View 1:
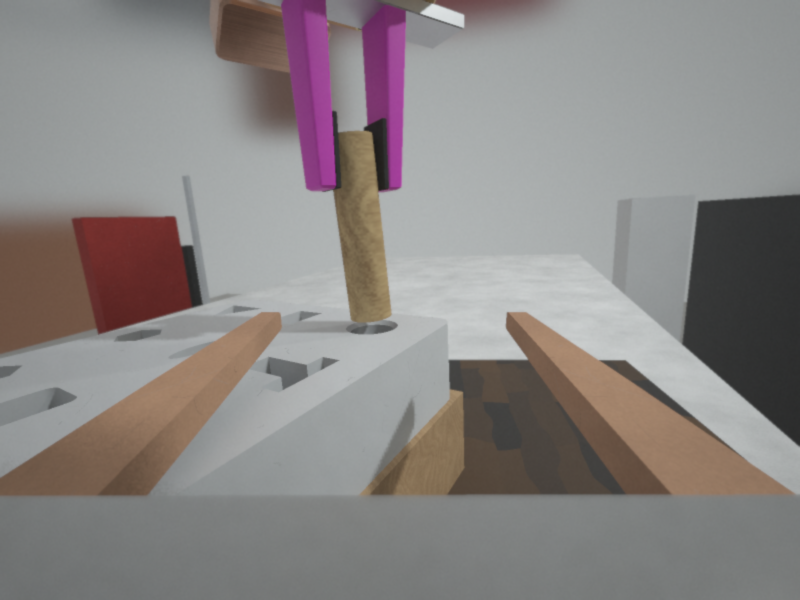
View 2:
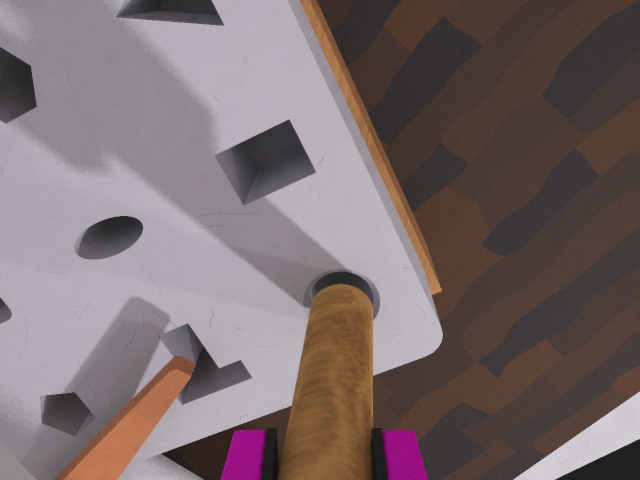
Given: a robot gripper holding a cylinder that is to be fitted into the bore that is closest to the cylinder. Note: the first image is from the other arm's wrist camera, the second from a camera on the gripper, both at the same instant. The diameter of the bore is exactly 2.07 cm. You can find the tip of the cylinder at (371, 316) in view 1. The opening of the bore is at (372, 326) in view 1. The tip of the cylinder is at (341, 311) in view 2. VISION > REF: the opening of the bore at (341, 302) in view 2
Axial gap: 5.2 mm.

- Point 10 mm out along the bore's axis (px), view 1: (370, 306)
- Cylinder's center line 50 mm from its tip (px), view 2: (330, 428)
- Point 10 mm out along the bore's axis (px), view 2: (341, 320)
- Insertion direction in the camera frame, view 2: [0.02, -0.42, 0.91]
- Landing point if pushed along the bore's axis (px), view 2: (341, 302)
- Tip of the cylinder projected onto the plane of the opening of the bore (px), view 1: (372, 326)
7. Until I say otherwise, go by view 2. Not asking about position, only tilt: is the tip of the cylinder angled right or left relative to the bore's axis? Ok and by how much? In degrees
Right, 3°
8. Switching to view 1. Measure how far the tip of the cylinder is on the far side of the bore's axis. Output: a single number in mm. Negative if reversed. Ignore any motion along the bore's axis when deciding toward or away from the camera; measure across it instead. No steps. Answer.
0.1
